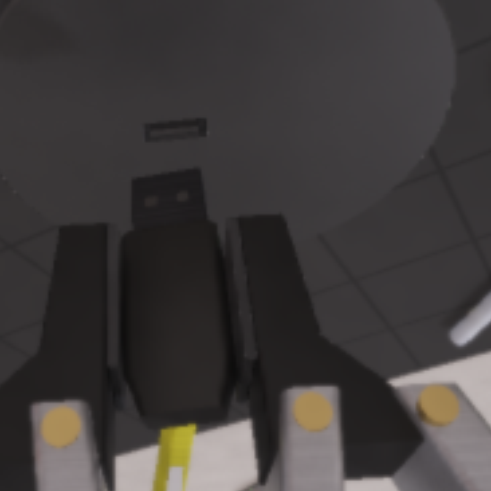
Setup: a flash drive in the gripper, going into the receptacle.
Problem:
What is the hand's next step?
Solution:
Swing the flash drive's tail end 3° closer to the camera, pivoting on its tip. Turn it 6° clockwise, as seen from its tail end. Move the flash drive 1.9 mm right and 6.1 mm farther from the camera. Then push it straight in.
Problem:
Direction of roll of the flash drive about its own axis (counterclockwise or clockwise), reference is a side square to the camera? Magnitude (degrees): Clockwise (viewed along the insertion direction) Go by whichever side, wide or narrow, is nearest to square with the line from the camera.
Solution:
8° counterclockwise
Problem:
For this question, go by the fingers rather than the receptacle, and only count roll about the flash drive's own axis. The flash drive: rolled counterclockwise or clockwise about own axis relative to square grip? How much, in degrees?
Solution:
10° counterclockwise
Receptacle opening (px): [174, 130]
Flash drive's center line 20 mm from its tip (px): [174, 282]
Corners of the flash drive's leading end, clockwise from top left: [130, 177], [199, 166], [203, 182], [136, 193]
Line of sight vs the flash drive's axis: 52°
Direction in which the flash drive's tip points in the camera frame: [-0.06, -0.76, 0.64]
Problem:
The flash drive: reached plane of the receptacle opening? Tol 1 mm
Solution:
No
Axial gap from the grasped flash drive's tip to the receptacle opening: 17.9 mm
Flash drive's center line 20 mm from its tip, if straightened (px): [173, 279]
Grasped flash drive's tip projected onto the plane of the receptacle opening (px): [162, 108]
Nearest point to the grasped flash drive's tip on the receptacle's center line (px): [179, 201]
